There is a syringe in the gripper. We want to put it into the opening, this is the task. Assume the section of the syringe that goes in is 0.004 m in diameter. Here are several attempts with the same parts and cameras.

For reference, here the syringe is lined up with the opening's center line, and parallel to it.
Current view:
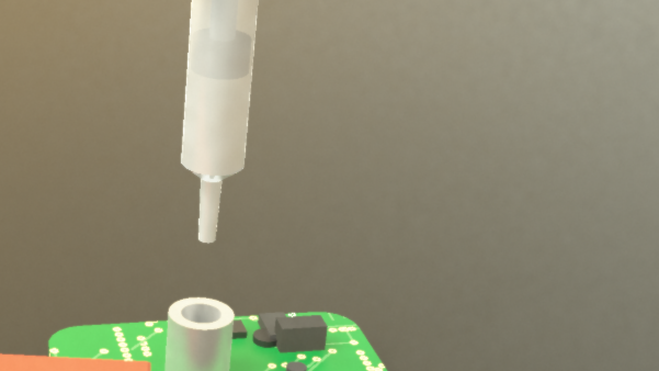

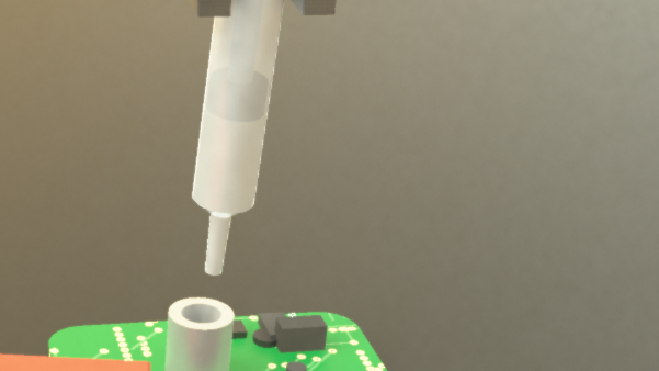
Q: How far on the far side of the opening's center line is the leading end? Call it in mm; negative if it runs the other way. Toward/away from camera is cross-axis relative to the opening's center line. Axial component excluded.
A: +0.2

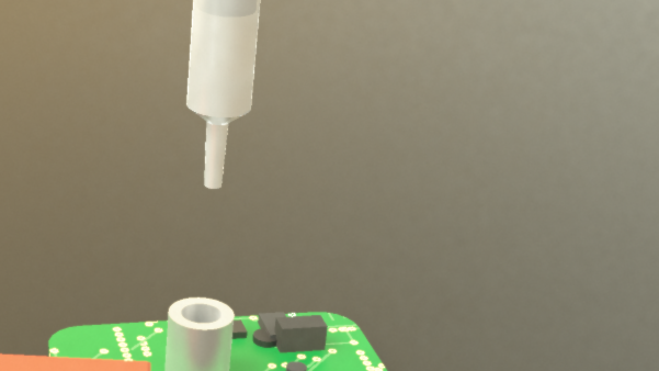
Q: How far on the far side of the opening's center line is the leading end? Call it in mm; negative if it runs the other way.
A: -1.5

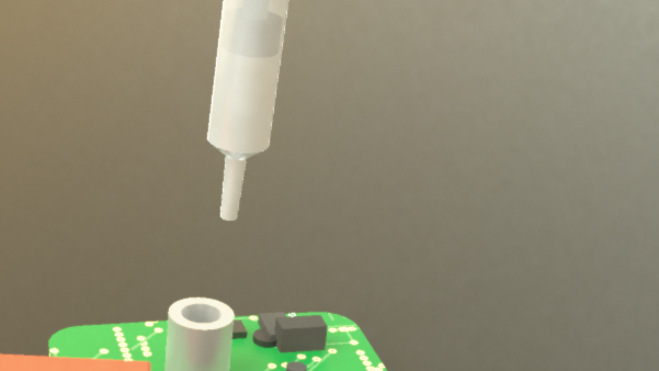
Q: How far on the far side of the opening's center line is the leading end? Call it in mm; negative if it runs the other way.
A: +6.0

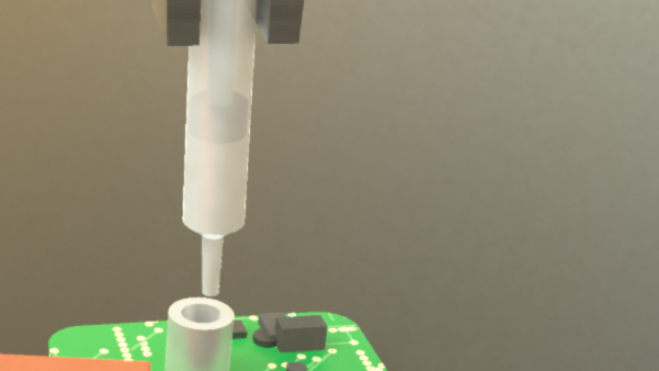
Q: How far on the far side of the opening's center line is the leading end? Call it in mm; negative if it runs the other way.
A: +0.6

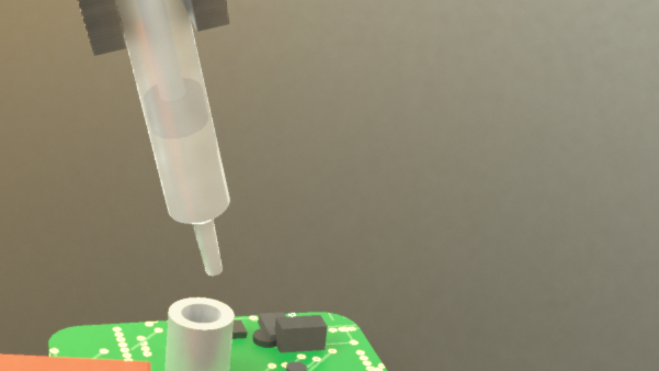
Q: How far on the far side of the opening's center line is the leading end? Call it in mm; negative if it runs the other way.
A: +0.5

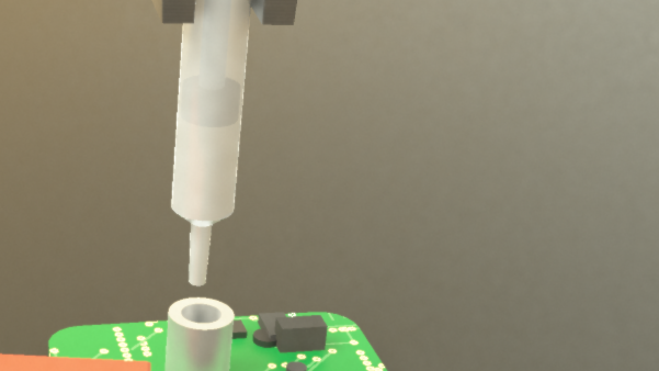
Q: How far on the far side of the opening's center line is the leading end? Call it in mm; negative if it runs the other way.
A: -1.2

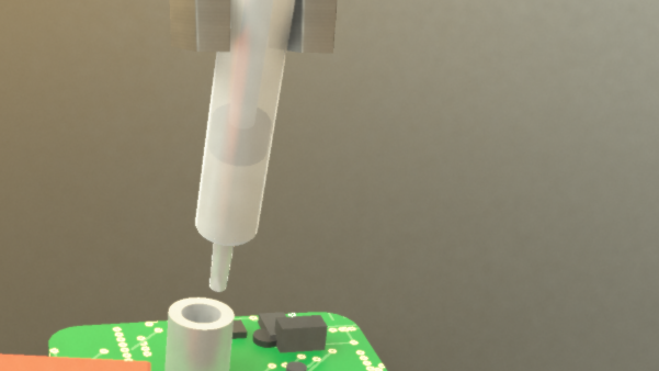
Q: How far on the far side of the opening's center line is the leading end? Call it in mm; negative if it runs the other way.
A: +0.9
